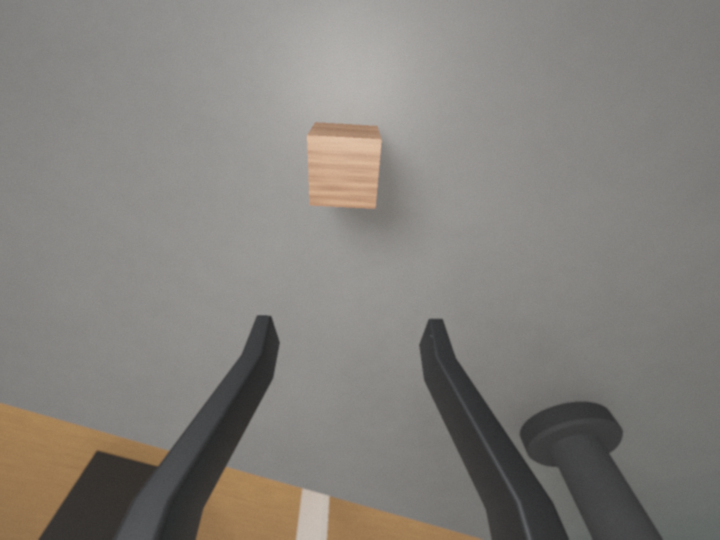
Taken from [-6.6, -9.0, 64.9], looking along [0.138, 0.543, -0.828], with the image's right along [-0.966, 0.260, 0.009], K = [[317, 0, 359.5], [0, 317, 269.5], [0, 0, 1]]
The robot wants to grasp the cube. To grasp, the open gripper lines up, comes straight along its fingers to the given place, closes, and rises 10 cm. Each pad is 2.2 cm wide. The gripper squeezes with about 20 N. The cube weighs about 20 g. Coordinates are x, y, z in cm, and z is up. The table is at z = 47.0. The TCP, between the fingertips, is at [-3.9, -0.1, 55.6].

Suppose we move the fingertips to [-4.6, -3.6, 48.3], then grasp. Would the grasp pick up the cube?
Yes

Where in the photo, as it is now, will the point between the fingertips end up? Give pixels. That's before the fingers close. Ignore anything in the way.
[346, 184]
